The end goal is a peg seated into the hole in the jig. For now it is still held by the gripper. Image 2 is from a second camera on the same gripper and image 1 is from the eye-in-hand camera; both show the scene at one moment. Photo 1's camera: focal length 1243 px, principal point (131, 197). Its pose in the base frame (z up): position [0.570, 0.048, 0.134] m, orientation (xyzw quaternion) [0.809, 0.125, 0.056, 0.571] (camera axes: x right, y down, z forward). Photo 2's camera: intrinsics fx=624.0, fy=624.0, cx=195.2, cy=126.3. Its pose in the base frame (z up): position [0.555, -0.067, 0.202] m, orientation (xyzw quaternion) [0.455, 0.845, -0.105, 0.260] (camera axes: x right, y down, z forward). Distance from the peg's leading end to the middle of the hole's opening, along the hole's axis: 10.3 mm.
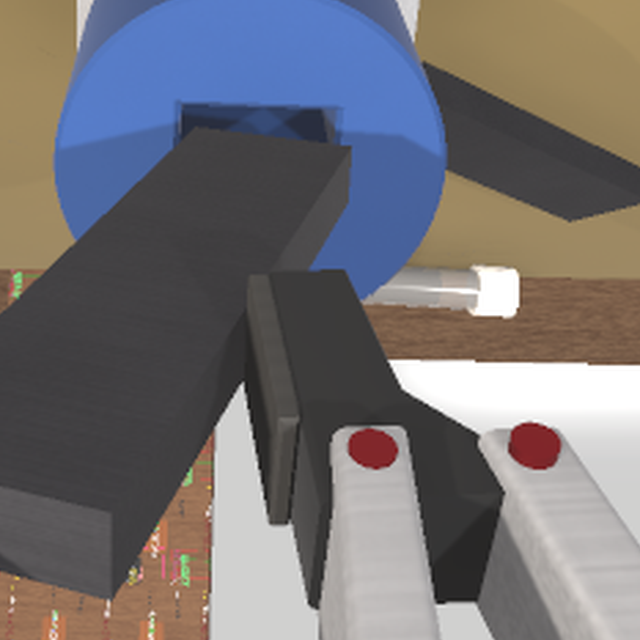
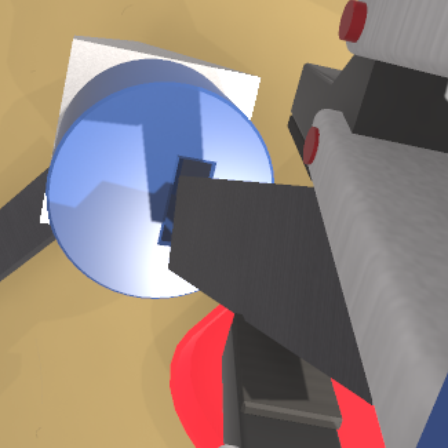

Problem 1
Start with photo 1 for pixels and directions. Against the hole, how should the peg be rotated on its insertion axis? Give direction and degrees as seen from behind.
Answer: Clockwise 2°

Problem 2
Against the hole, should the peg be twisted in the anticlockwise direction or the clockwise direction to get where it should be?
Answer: clockwise

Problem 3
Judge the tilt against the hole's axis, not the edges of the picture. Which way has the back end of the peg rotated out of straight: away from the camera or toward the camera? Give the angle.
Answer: Toward the camera, 8°

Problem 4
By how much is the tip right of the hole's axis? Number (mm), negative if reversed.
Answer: 2

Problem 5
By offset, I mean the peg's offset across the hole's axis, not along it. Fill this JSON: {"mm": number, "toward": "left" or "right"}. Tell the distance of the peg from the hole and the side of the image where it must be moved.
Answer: {"mm": 2, "toward": "left"}

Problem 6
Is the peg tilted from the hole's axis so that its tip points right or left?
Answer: Right

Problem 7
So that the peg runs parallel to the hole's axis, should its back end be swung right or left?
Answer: Right

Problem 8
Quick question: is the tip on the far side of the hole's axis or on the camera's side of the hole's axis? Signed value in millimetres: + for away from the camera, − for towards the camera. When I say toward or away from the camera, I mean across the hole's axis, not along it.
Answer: 0

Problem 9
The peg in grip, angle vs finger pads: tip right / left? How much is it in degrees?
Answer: Right, 24°
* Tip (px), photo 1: (271, 164)
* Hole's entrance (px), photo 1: (257, 136)
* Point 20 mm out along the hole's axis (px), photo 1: (261, 192)
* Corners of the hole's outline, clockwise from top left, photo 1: (180, 106), (337, 112), (332, 165), (179, 159)
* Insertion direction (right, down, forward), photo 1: [0.06, -0.47, 0.88]
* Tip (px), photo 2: (190, 223)
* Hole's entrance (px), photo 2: (186, 203)
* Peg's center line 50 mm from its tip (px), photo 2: (262, 248)
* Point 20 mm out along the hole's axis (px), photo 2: (197, 231)
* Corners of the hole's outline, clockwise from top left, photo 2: (179, 159), (212, 164), (193, 246), (161, 242)
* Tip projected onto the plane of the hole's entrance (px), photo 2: (185, 209)
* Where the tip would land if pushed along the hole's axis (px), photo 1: (268, 136)

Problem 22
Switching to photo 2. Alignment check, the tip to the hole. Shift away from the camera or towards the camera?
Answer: Towards

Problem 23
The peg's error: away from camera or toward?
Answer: Away from the camera.
